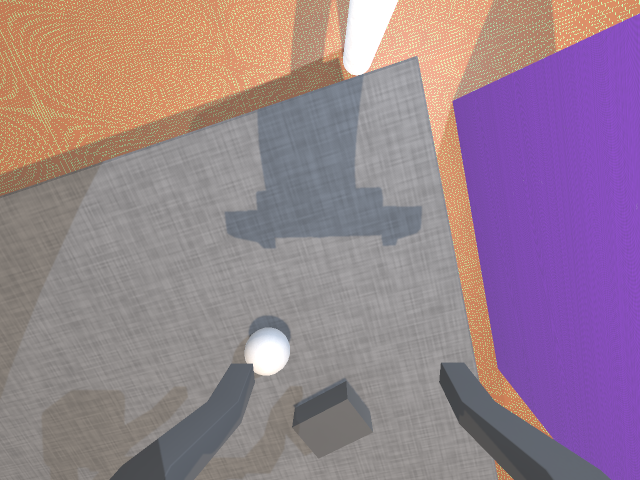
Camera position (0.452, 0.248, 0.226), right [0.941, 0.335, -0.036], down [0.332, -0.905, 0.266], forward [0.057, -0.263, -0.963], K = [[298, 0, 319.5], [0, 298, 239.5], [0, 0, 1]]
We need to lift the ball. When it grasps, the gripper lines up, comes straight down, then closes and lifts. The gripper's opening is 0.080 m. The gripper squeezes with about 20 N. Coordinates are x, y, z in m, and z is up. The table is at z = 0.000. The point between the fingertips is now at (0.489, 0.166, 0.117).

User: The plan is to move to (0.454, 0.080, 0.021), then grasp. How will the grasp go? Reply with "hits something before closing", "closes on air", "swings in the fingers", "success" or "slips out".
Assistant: success
